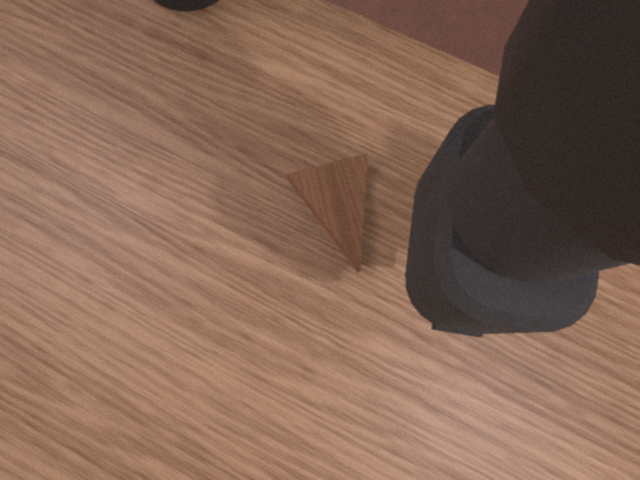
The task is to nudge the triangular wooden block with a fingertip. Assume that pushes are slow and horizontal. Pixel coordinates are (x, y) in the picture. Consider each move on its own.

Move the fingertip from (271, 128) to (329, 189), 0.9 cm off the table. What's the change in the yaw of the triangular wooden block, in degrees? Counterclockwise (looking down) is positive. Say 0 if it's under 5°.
0

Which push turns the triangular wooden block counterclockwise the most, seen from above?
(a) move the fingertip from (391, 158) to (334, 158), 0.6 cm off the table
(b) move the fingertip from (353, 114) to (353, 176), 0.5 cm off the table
(a)

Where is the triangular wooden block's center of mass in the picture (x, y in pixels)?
(337, 200)

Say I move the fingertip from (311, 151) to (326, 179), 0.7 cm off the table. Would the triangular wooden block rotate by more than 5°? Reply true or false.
false

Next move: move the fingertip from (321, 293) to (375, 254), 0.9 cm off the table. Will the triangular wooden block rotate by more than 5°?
Yes.

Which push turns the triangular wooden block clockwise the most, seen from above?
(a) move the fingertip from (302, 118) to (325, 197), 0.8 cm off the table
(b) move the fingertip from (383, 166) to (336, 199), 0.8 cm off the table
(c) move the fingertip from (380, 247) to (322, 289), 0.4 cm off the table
(c)

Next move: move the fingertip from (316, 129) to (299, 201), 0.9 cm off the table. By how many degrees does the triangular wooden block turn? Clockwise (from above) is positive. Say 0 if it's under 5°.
-40

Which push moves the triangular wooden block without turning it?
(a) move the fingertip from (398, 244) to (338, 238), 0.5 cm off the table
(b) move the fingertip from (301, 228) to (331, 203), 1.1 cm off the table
(b)
